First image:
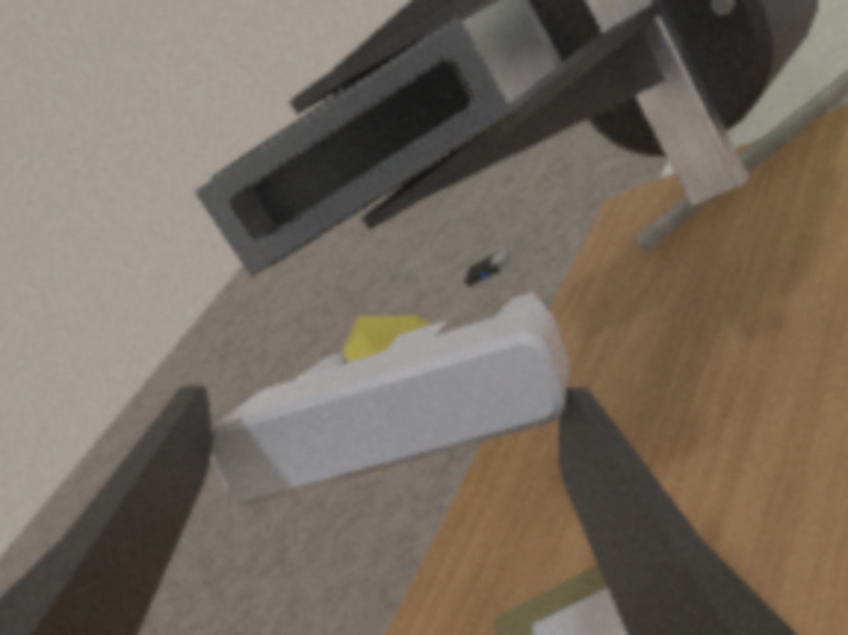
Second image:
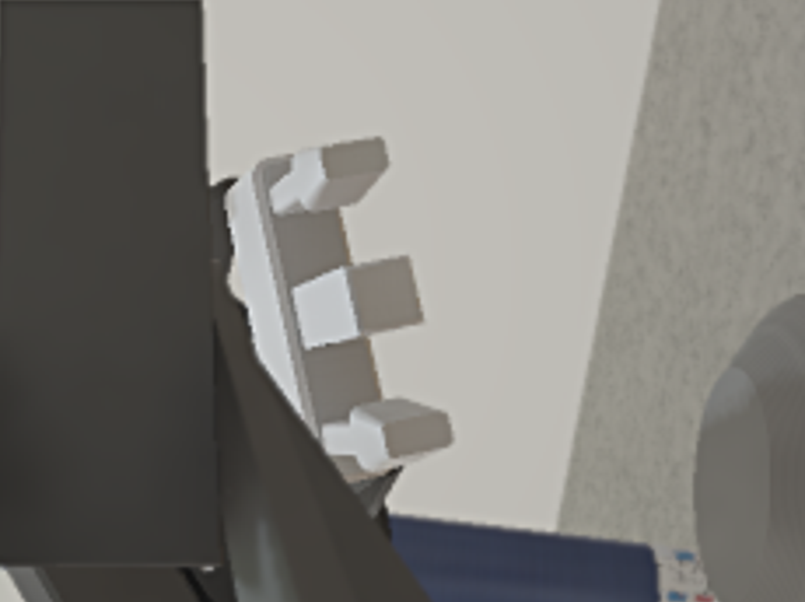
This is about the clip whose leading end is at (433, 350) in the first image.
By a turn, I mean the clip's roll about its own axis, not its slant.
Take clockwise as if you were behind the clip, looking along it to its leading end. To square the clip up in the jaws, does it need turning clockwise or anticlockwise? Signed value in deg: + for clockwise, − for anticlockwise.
21
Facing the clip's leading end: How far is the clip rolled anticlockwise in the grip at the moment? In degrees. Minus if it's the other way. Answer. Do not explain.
-21
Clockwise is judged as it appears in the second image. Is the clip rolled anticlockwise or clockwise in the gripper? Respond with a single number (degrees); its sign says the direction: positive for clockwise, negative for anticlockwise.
21
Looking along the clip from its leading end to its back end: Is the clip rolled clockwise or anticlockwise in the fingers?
Clockwise
